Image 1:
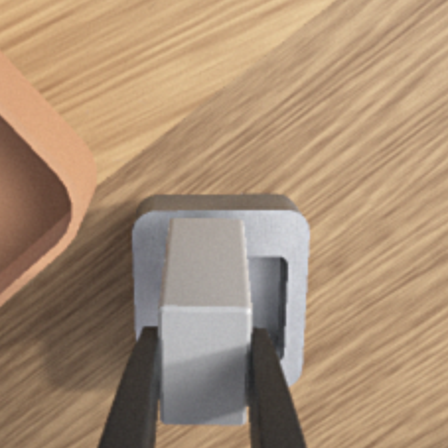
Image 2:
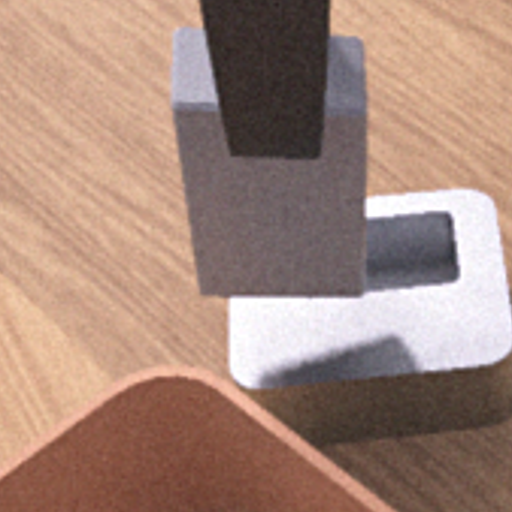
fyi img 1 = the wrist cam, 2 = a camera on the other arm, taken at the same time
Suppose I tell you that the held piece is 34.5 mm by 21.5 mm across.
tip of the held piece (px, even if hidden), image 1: (205, 270)
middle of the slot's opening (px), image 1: (249, 311)
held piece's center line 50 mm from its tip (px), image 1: (204, 364)
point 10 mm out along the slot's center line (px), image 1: (252, 322)
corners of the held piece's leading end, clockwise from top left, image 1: (172, 219), (240, 220), (236, 317), (173, 316)
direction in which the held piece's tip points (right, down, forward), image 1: [-0.01, -0.52, 0.86]
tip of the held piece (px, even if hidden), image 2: (282, 262)
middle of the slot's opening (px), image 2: (377, 253)
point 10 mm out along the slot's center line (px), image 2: (371, 222)
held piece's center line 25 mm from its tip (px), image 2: (277, 178)
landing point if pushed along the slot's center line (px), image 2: (295, 309)
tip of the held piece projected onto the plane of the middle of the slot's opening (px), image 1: (203, 255)
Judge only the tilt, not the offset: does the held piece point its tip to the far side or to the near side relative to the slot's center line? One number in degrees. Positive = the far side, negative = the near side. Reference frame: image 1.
-8
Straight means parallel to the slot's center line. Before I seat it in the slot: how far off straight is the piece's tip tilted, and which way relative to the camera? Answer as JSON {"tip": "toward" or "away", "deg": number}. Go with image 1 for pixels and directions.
{"tip": "toward", "deg": 8}
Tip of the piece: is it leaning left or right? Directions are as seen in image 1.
Right.
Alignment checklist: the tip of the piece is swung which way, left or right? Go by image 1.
right
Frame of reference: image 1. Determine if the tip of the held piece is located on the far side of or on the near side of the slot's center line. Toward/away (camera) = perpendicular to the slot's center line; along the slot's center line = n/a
near side
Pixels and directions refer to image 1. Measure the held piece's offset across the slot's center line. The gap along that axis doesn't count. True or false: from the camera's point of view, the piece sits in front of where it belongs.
True
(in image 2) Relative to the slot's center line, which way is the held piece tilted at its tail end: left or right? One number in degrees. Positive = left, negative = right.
-8
